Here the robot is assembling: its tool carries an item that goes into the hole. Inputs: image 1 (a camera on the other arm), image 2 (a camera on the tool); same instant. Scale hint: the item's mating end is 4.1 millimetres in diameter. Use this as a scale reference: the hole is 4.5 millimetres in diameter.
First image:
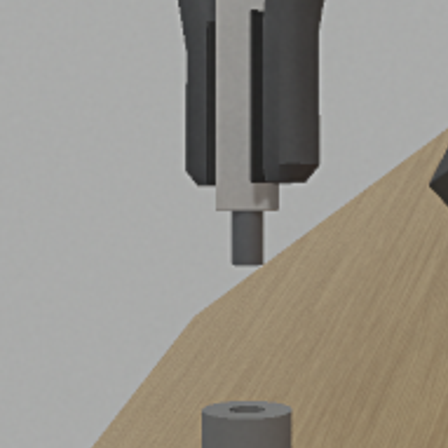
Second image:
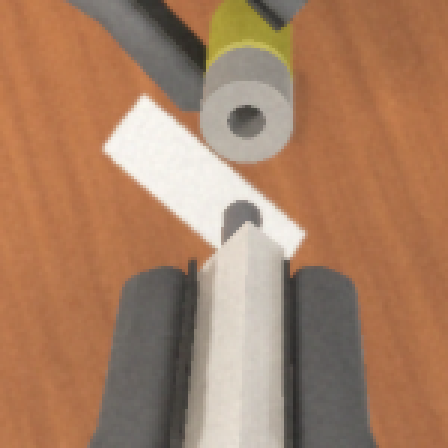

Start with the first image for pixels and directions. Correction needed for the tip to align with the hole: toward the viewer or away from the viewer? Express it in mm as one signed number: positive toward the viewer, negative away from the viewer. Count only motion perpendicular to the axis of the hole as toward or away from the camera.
0.0
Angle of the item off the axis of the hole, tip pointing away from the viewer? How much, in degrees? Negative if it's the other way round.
0
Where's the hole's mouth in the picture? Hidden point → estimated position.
(247, 409)
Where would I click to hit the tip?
(247, 265)
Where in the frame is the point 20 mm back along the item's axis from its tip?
(247, 105)
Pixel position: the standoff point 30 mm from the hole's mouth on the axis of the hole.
(248, 163)
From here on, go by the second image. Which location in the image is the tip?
(242, 216)
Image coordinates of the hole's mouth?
(246, 121)
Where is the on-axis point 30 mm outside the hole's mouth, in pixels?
(238, 304)
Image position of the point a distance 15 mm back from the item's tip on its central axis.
(237, 321)
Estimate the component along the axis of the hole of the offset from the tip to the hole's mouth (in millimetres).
17.3
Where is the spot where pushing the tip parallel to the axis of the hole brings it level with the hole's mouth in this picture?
(246, 121)
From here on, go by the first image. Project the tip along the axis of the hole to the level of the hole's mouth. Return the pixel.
(247, 409)
